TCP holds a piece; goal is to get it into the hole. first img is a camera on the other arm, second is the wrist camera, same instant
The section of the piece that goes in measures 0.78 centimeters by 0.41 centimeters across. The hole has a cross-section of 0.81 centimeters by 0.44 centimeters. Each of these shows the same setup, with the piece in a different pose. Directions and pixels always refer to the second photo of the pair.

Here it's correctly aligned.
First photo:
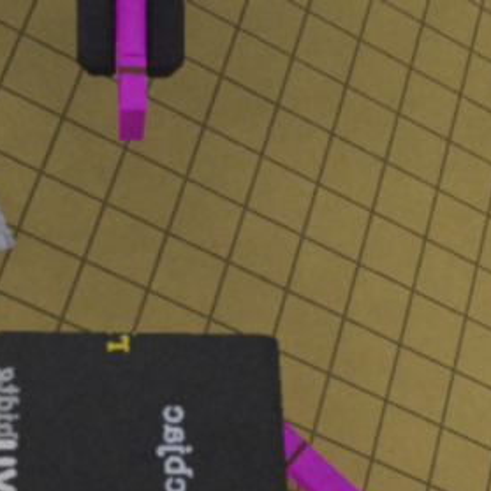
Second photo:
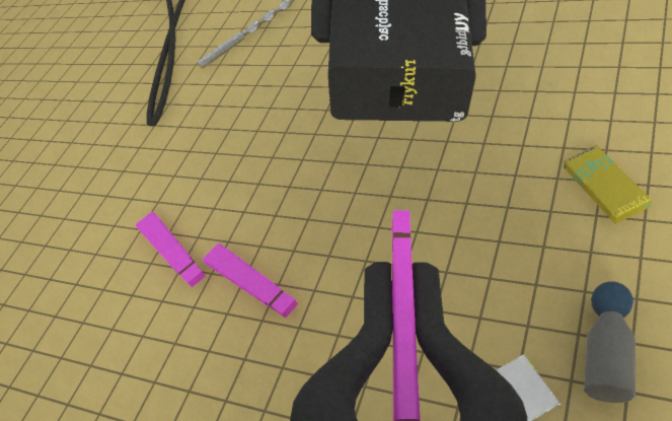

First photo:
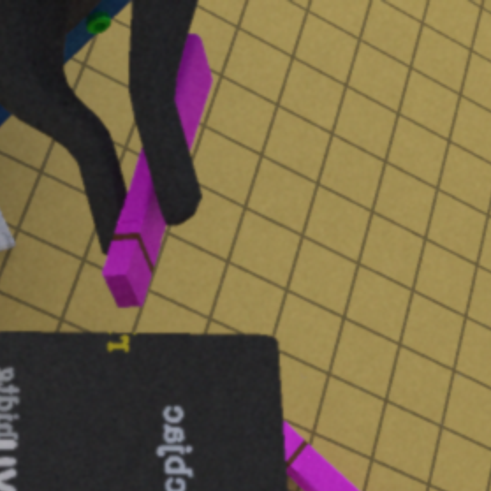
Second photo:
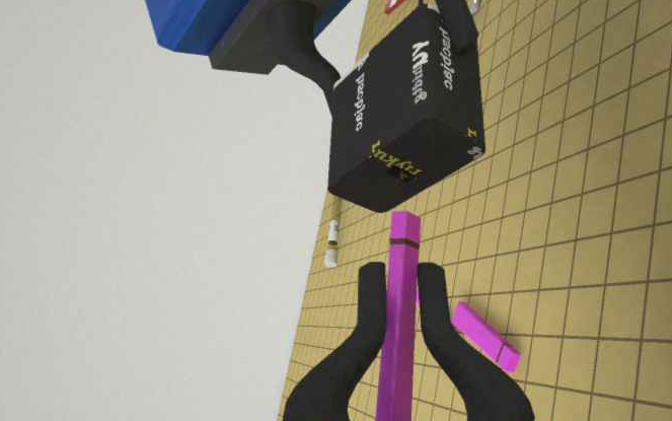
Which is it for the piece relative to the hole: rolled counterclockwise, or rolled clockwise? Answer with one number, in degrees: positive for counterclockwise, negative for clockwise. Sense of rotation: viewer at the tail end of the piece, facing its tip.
-22.4
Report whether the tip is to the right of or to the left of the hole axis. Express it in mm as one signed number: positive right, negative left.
1.3
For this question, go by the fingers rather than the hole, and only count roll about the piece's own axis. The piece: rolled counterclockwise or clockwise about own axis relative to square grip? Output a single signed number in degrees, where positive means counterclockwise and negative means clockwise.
30.7
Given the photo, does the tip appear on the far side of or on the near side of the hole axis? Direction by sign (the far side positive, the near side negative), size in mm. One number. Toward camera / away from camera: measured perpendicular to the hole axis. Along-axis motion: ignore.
-1.5
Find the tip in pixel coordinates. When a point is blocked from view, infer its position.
[406, 214]
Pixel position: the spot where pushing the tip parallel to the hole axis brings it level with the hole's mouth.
[406, 171]

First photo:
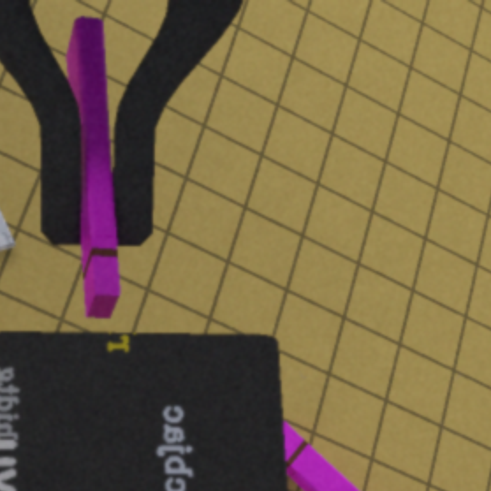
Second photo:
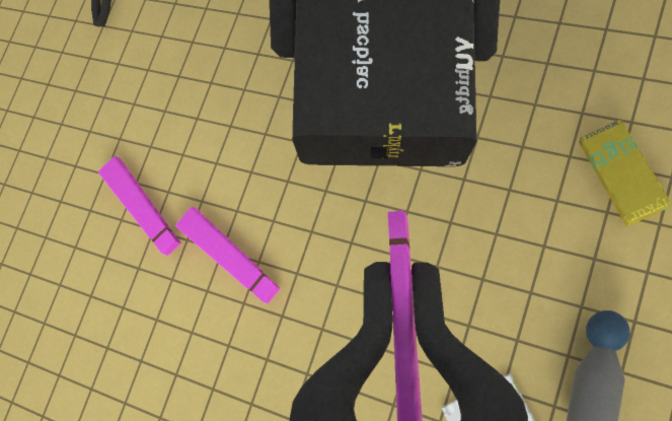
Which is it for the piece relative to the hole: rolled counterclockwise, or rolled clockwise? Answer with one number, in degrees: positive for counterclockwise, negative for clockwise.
9.7
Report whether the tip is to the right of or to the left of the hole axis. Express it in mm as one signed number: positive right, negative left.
4.4
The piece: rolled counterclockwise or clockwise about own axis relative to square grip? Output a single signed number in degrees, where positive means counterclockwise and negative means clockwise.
9.7
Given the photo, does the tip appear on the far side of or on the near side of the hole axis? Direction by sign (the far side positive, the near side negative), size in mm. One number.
6.4
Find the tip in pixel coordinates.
[397, 214]
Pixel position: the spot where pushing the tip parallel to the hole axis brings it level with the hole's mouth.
[397, 161]

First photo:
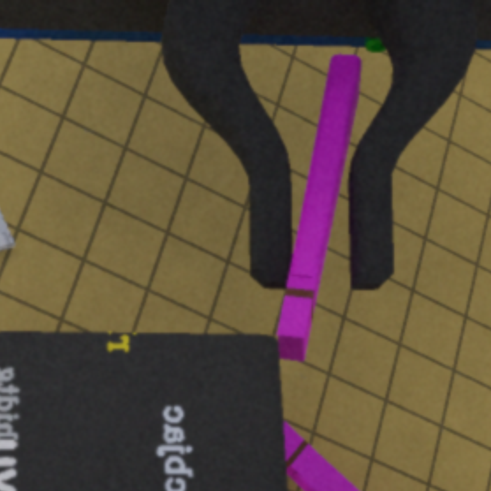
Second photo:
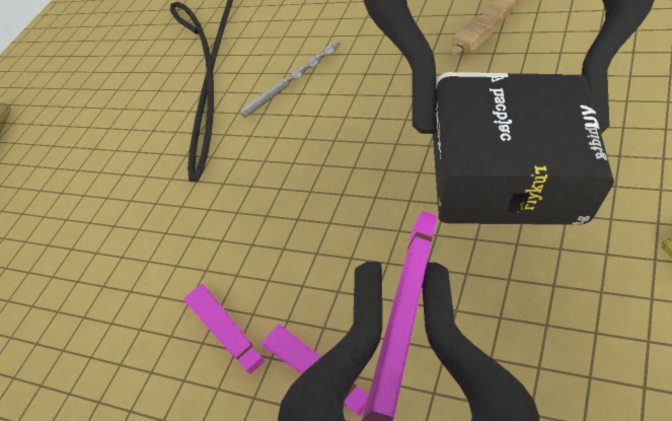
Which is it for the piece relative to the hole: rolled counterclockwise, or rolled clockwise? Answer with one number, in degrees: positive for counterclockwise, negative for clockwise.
-12.3
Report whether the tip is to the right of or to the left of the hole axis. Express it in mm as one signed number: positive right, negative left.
-23.7
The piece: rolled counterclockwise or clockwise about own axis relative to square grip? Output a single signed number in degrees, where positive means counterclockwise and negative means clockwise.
-12.3
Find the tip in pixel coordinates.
[425, 220]
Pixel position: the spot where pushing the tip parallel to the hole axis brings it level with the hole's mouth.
[424, 206]

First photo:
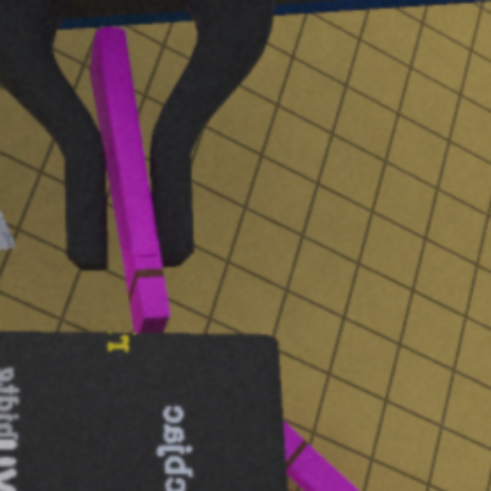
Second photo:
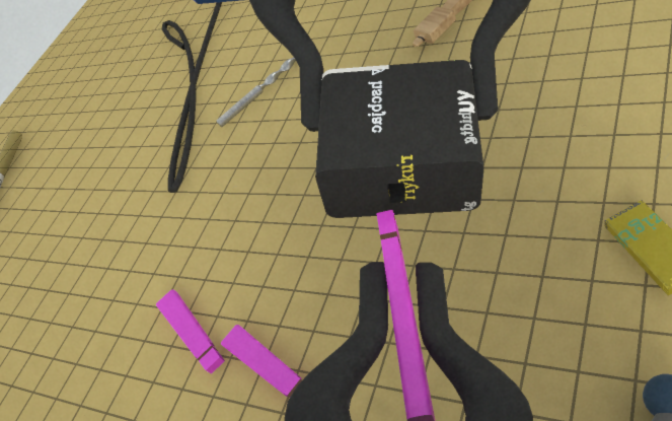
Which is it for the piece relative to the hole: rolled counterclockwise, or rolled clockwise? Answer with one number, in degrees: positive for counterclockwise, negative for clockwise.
5.7
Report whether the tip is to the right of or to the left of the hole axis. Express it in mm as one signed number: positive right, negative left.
-2.6
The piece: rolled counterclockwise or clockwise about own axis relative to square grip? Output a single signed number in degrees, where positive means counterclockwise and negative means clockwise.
12.4
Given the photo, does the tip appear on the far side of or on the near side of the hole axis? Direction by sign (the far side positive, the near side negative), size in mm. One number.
1.6
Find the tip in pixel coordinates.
[387, 219]
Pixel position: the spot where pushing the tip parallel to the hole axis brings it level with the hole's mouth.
[386, 197]
